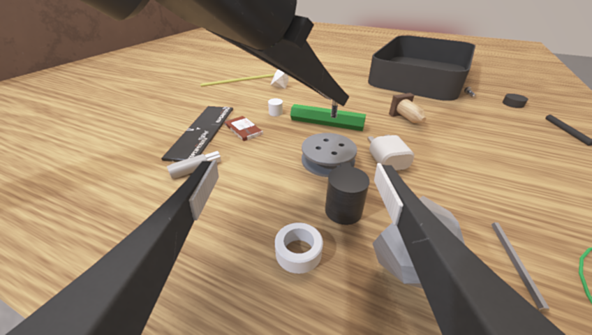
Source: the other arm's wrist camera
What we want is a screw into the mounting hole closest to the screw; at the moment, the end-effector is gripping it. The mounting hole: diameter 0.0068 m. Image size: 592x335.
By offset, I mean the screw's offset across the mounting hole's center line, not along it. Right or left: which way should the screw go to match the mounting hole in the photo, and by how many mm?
Right, 4.4 mm
